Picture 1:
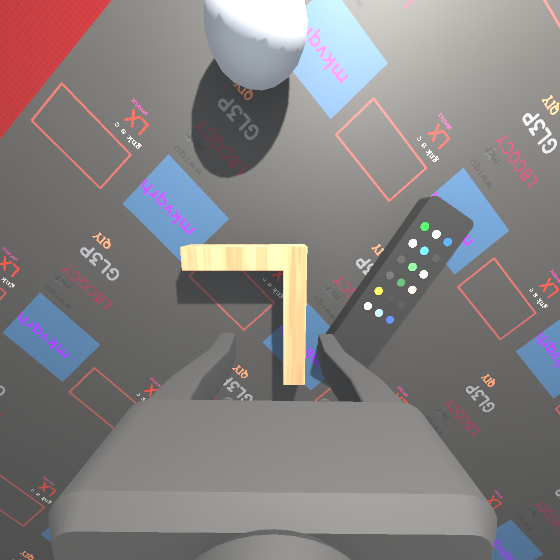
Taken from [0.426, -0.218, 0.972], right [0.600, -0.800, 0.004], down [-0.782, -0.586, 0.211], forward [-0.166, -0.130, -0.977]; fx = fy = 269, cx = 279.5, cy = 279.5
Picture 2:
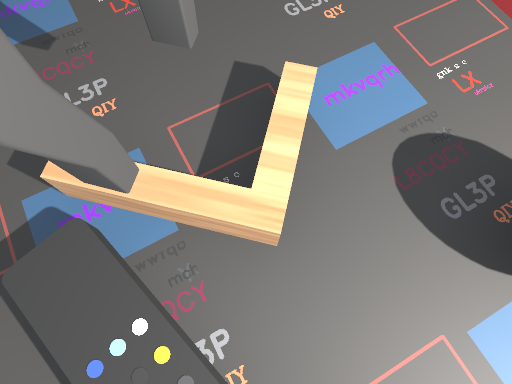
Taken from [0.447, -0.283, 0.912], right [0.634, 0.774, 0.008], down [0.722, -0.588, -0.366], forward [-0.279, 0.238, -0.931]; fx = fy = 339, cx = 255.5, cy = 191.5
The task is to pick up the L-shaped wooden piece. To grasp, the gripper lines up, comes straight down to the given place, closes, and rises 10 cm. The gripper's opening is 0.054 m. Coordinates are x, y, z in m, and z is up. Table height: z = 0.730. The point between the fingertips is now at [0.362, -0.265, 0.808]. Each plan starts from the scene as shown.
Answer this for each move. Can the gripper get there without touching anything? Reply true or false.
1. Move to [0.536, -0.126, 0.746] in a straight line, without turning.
false
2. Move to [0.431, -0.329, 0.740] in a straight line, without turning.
false
